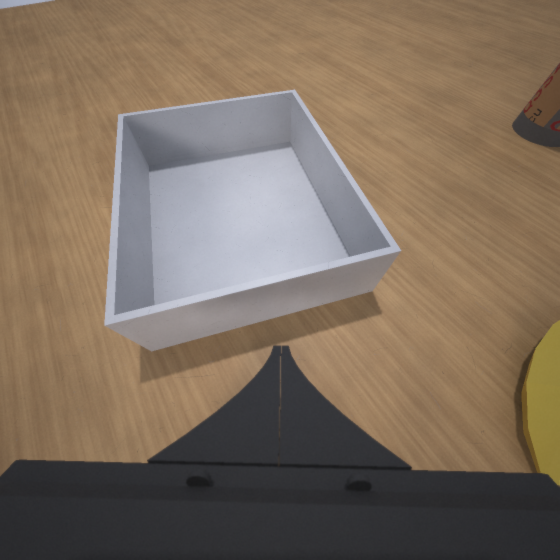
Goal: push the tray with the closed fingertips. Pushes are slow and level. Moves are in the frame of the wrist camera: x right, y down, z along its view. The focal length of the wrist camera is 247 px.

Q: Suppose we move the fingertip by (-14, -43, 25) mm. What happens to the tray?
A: It slides along with almost no turn.

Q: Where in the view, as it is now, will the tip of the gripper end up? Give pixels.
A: (254, 256)

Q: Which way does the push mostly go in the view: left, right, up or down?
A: up

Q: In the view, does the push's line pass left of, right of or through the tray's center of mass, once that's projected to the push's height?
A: Through it
